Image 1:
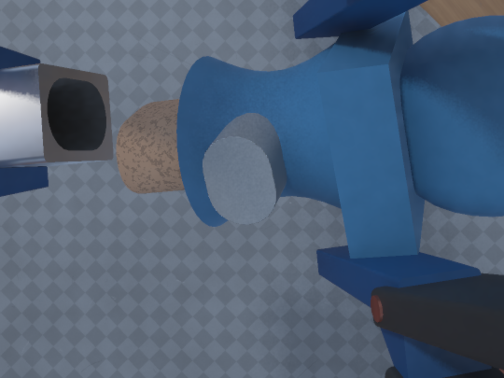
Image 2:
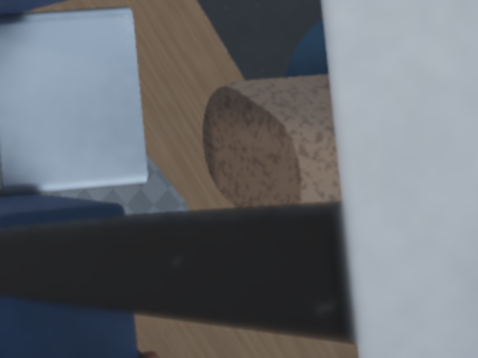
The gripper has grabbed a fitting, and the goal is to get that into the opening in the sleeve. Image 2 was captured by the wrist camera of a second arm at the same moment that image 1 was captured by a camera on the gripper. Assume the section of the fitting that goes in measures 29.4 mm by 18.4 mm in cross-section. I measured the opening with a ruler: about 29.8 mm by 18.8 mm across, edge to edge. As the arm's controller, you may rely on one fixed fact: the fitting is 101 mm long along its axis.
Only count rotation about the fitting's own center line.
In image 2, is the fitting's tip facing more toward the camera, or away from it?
Toward
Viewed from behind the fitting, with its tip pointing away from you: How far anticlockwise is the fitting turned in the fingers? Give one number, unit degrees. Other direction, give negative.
+20
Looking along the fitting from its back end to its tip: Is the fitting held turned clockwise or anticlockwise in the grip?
Anticlockwise
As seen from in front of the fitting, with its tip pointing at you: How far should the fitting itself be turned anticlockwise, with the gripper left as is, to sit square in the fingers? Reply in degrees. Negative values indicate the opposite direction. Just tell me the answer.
+20
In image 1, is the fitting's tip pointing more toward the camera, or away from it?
Away
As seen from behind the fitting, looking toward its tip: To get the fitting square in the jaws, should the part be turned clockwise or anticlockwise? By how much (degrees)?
Clockwise, 20°
